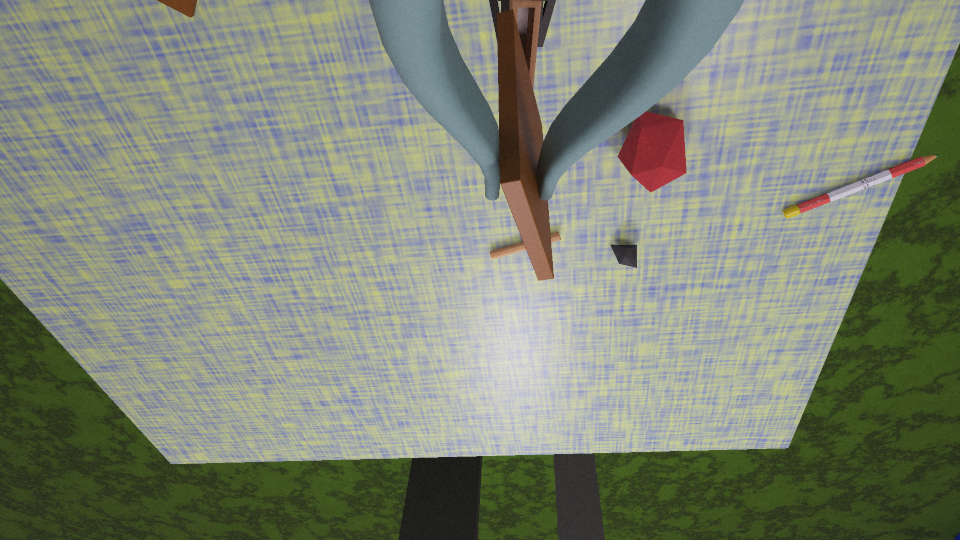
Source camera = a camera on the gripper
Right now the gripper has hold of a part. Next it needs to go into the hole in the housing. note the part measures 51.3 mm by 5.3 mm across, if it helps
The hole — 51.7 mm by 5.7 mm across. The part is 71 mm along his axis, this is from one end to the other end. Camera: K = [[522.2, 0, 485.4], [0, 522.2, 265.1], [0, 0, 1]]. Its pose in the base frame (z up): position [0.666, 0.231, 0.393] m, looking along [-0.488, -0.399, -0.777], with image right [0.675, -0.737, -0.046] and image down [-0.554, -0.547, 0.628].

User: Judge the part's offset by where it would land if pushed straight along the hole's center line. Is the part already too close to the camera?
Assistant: Yes

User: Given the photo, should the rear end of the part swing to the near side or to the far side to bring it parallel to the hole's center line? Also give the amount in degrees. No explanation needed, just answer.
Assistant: 0 deg

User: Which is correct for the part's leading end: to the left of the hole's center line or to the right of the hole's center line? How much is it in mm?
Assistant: 0 mm

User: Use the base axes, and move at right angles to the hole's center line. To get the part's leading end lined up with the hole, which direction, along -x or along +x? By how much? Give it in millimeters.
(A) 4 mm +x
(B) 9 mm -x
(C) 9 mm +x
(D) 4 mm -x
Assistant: D

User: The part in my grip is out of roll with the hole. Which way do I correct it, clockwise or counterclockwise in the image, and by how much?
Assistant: Clockwise, by 16°.

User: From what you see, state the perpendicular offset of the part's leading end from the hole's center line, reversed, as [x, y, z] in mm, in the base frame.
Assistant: [-3.9, -4.2, -2.1]

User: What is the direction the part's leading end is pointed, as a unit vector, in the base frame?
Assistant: [0.22, 0.26, -0.94]

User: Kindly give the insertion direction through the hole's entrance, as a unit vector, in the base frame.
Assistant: [0.24, 0.26, -0.94]

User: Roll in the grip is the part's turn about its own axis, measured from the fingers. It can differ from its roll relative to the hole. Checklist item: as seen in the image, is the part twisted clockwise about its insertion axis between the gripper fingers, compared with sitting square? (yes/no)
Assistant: No

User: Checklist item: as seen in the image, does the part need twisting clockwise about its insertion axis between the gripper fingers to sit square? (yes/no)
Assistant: Yes

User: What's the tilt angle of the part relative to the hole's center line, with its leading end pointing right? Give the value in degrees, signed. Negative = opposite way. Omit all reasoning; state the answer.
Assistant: -1

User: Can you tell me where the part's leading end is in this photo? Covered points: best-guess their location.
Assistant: (521, 74)

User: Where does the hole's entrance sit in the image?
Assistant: (521, 71)

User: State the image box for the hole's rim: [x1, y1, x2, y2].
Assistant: [511, 7, 535, 122]

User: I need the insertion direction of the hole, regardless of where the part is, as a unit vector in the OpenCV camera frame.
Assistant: [0.01, -0.86, 0.51]

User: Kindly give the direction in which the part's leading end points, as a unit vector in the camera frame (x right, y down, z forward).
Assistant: [0.00, -0.85, 0.52]

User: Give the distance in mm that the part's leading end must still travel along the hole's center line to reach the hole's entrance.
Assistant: 10 mm

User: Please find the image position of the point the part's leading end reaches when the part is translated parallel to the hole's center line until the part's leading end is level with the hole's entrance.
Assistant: (521, 57)
